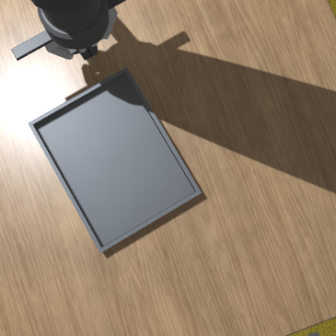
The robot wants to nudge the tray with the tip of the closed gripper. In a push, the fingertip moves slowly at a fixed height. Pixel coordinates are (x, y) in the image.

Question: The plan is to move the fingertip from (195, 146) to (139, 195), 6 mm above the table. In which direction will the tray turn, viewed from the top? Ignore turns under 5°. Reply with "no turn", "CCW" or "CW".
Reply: CW
